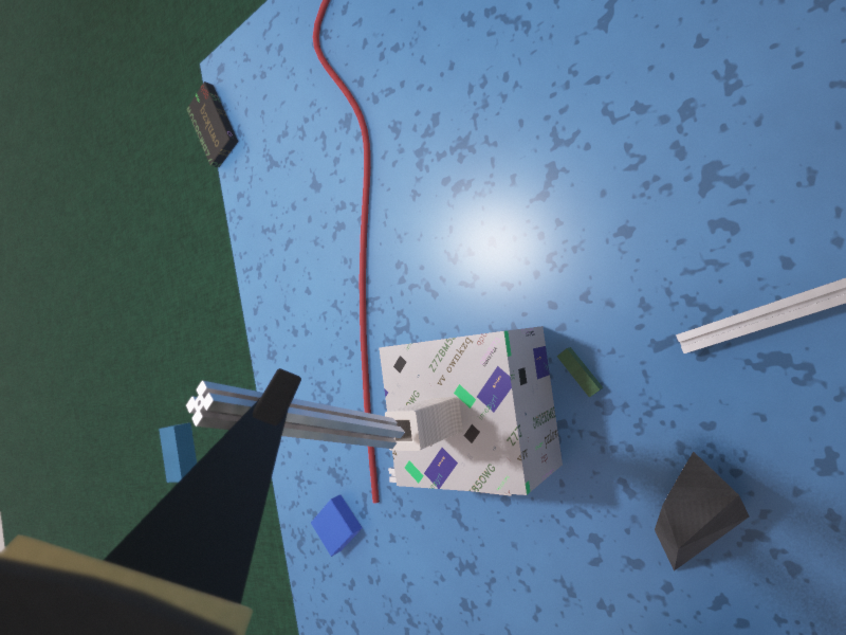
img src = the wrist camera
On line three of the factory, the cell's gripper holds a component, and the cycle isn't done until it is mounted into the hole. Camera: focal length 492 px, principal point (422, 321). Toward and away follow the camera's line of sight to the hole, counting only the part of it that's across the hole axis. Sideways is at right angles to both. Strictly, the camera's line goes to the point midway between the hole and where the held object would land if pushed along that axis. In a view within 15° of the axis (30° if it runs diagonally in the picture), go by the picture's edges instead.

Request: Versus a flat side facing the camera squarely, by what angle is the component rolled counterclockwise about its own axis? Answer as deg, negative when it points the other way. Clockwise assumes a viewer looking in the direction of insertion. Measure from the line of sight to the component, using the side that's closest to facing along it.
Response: -34
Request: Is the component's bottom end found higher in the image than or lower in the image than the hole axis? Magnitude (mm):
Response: 0.4 mm higher
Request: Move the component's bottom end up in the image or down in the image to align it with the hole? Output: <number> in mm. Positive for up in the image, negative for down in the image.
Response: -0.4
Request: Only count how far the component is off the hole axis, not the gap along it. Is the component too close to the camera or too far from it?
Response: Too close
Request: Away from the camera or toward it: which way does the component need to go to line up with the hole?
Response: away
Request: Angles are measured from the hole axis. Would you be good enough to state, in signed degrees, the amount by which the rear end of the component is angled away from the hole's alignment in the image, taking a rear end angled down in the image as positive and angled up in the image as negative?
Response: -18°
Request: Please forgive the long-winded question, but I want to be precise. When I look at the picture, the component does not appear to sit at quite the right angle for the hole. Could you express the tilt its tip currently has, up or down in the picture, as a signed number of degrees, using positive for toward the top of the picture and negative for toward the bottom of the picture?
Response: -18°
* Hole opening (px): (402, 430)
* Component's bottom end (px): (392, 433)
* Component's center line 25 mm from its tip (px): (355, 427)
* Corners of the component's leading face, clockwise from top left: (393, 417), (405, 432), (392, 449), (381, 434)
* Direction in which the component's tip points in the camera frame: [0.58, 0.27, 0.77]
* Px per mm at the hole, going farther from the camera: 1.6
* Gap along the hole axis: 14.3 mm
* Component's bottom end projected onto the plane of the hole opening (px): (411, 426)
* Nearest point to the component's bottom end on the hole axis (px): (383, 437)
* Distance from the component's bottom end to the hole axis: 6.2 mm
